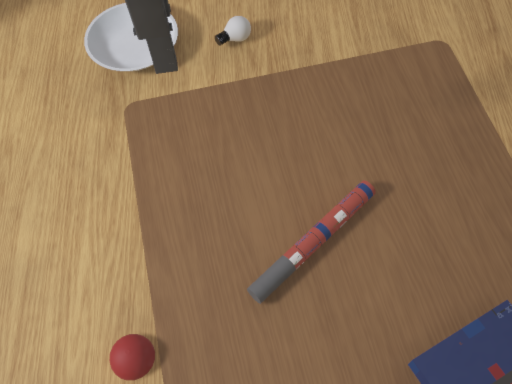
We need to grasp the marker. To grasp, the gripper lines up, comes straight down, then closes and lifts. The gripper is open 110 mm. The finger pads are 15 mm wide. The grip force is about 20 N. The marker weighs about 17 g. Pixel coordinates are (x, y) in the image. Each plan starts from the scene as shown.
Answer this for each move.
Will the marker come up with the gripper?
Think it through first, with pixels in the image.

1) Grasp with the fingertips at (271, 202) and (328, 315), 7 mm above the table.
Way in: clear.
The fingers overlap it by 10 mm from their tips.
Width at the pads: 22 mm
Once gripped, the pads press on it head-on.
Weight: about 17 g
Center of mass: (313, 239), 19 mm horizontally from the middle of where it's gripped
The pads can hold that.
Answer: Yes.

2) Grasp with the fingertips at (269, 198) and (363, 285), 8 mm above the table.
Way in: clear.
The fingers overlap it by 9 mm from their tips.
Width at the pads: 15 mm
Once gripped, the pads press on it head-on.
Weight: about 17 g
Center of mass: (313, 239), 1 mm horizontally from the middle of where it's gripped
The pads can hold that.
Answer: Yes.

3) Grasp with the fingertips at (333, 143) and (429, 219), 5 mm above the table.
Way in: clear.
Between the pads: nothing. They close 7 mm to the side of it.
Answer: No.

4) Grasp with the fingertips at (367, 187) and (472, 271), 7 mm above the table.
Way in: a finger hits the marker at (368, 182).
Answer: No.

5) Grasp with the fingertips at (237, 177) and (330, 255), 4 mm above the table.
Way in: clear.
The fingers overlap it by 12 mm from their tips.
Width at the pads: 15 mm
Once gripped, the pads press on it head-on.
Weight: about 17 g
Center of mass: (313, 239), 0 mm horizontally from the middle of where it's gripped
The pads can hold that.
Answer: Yes.

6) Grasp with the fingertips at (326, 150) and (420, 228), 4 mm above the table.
Way in: clear.
The fingers overlap it by 12 mm from their tips.
Width at the pads: 15 mm
Once gripped, the pads press on it head-on.
Weight: about 17 g
Center of mass: (313, 239), 70 mm horizontally from the middle of where it's gripped
The pads can hold that.
Answer: Yes.
